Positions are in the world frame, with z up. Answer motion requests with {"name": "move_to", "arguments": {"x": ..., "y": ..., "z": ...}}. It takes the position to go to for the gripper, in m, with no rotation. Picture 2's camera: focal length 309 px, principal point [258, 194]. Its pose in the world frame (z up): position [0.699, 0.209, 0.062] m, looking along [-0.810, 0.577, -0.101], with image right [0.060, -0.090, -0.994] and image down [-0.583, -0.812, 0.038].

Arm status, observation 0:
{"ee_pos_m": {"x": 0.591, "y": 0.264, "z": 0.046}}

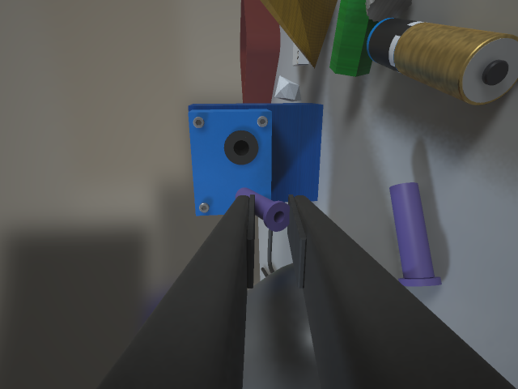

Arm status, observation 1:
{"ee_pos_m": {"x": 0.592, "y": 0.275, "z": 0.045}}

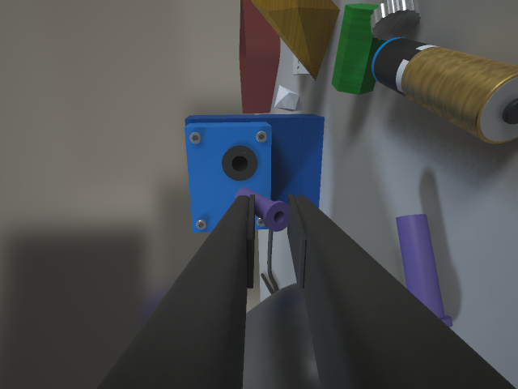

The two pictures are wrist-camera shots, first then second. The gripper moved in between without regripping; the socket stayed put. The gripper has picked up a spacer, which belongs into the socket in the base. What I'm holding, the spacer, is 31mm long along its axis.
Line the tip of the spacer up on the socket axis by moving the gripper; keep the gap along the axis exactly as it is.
{"name": "move_to", "arguments": {"x": 0.599, "y": 0.280, "z": 0.045}}
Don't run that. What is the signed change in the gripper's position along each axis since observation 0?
{"x": 0.001, "y": 0.011, "z": -0.001}
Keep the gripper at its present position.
{"name": "move_to", "arguments": {"x": 0.592, "y": 0.275, "z": 0.045}}
